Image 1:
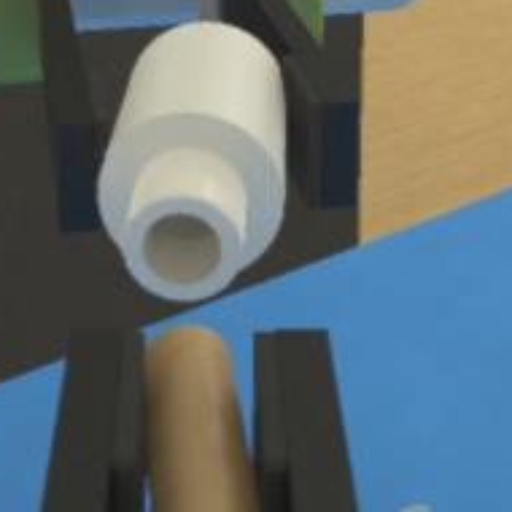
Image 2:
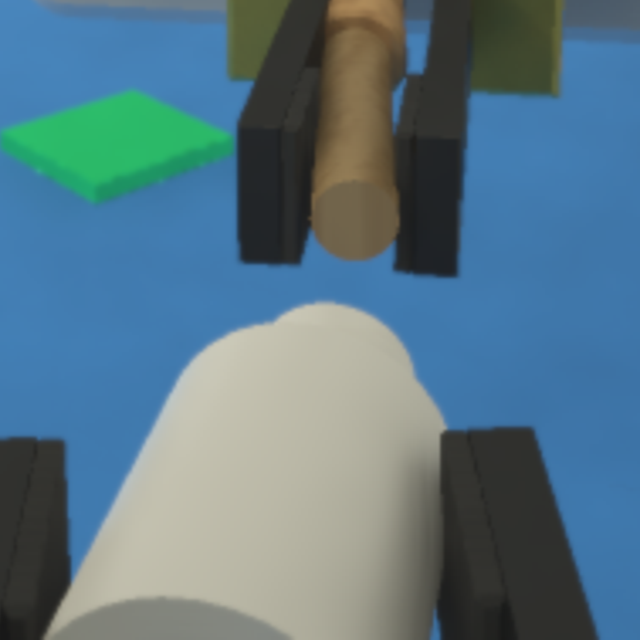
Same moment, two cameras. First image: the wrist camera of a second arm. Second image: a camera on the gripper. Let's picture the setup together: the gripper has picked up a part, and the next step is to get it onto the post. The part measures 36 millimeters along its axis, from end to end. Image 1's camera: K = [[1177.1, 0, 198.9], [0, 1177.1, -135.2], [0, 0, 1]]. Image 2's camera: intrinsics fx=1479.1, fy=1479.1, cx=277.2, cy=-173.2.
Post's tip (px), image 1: (185, 365)
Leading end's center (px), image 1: (181, 249)
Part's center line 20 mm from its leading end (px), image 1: (197, 155)
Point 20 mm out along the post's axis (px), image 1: (168, 237)
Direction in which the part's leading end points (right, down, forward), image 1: [-0.08, 0.24, -0.97]
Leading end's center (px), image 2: (335, 376)
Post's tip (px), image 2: (354, 221)
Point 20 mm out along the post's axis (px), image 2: (354, 348)
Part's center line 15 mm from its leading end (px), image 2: (291, 505)
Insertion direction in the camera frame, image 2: [0.05, -0.22, 0.97]
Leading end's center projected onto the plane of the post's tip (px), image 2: (338, 240)
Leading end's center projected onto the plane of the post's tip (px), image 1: (202, 383)
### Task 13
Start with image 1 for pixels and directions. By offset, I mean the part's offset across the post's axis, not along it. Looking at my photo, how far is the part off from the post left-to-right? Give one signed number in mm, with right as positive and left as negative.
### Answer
+1.2 mm
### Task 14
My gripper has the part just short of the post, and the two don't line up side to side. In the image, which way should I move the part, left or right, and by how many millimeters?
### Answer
Left, 1.2 mm
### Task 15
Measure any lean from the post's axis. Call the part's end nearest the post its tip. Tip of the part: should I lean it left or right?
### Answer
Right.
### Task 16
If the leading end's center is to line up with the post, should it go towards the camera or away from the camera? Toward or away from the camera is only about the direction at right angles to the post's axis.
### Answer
Towards
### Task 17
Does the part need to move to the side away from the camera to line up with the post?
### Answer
No
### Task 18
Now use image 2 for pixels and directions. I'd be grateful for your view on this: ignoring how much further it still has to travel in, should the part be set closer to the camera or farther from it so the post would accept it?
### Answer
closer
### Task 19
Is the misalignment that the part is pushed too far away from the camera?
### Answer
Yes
